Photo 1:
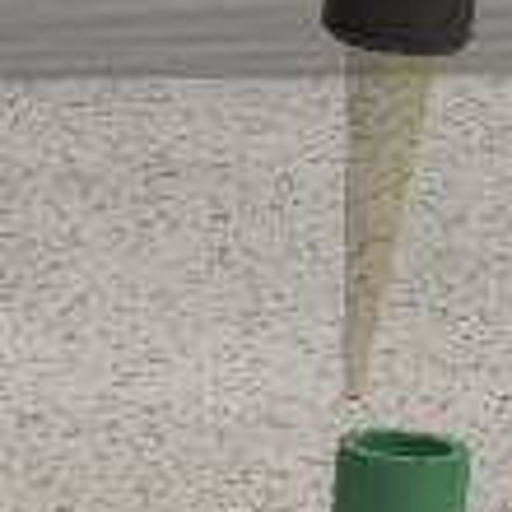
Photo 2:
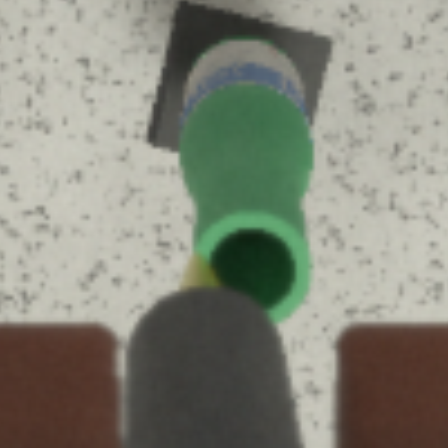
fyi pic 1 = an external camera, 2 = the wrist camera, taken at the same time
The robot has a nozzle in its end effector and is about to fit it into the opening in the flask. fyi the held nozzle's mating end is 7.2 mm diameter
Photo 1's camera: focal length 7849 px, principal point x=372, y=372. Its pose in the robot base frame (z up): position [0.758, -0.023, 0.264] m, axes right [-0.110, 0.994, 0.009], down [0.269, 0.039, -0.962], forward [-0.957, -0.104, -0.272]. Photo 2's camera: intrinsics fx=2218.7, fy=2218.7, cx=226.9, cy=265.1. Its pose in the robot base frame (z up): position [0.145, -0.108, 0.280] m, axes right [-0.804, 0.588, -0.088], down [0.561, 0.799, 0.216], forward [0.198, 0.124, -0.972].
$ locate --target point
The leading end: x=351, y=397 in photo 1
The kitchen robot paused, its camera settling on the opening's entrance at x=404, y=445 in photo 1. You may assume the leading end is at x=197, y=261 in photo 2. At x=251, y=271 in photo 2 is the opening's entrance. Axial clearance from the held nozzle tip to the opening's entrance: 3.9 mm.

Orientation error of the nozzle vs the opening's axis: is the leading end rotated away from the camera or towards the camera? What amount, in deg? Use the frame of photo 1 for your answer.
Towards, 1°

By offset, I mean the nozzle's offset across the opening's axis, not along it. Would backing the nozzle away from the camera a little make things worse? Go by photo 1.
No
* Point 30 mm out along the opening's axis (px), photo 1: x=438, y=63
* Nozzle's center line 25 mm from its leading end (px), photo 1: x=390, y=77
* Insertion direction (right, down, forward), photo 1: [-0.08, 0.97, 0.22]
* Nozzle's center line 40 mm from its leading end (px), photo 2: x=209, y=413
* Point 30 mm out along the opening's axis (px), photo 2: x=255, y=370
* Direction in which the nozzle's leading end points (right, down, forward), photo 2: [-0.03, -0.25, 0.97]
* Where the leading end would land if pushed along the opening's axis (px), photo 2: x=197, y=250
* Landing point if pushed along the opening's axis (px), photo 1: x=347, y=447

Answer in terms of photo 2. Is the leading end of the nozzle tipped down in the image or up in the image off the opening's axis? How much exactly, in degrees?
Up, 1°

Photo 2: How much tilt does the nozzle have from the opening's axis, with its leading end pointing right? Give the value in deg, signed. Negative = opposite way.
-2
